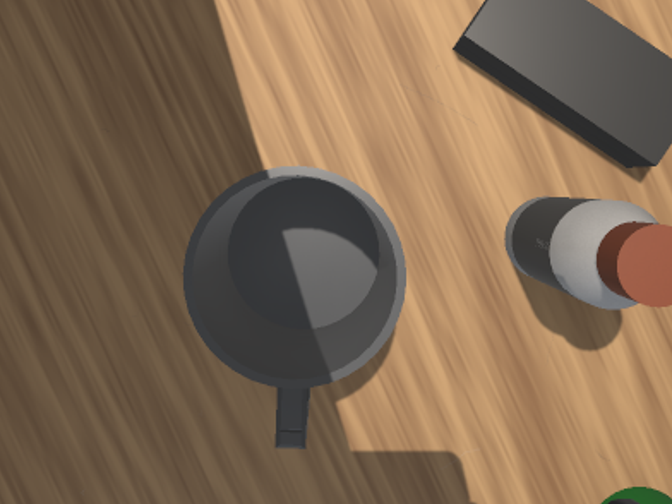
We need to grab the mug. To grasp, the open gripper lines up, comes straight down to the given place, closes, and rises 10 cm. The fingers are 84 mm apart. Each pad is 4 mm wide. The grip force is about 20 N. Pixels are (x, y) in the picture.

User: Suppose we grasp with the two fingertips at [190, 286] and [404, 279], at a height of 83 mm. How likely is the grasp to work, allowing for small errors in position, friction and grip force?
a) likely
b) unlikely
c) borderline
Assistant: c
